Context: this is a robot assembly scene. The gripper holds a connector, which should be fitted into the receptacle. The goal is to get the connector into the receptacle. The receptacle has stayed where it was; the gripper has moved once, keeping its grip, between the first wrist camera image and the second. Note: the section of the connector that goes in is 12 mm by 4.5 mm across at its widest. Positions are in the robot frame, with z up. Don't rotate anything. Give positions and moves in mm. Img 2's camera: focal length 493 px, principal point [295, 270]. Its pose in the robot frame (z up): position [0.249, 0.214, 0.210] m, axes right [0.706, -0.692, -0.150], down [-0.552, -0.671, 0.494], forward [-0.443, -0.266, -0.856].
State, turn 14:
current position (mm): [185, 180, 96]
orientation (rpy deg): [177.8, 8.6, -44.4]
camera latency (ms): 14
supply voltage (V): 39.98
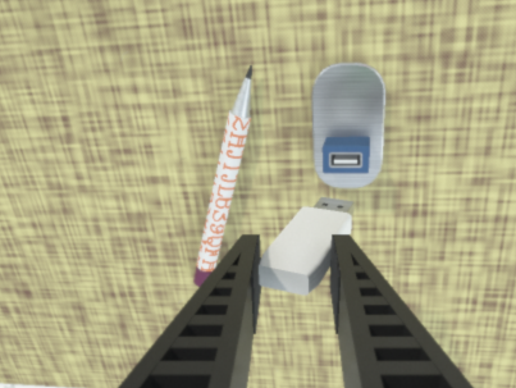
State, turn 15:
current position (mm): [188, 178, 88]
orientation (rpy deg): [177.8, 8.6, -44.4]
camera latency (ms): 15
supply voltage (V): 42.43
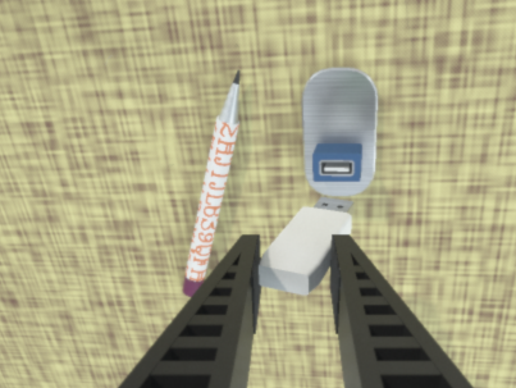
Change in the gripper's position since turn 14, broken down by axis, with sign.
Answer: [3, -2, -8]
